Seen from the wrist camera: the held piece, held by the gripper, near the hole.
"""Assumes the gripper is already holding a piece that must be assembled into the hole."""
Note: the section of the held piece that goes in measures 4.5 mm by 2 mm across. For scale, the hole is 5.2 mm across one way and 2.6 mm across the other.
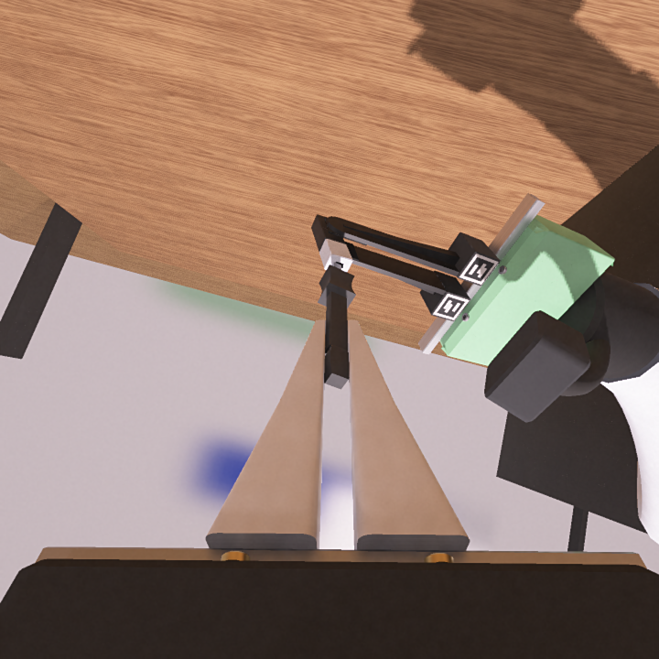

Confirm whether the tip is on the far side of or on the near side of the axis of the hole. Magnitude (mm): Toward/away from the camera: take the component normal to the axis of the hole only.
near side, 0.8 mm

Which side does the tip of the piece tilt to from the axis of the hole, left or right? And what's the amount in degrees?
right, 9 deg

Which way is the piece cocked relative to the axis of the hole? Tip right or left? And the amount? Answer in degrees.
right, 9 deg

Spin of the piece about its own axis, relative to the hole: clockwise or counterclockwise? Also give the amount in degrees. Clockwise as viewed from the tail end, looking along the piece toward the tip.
Can't tell exactly from this view: probably between 17 deg clockwise and 12 deg counterclockwise. A closer look or another angle would help.

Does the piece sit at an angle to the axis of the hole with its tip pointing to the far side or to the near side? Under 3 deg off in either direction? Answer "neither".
far side

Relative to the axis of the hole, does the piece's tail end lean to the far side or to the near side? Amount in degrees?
near side, 8 deg
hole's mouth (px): (338, 264)
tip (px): (336, 265)
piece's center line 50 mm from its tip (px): (336, 334)

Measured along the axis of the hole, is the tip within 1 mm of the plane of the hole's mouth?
yes
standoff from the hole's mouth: 0.6 mm
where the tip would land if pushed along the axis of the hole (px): (336, 264)
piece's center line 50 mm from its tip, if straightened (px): (365, 341)
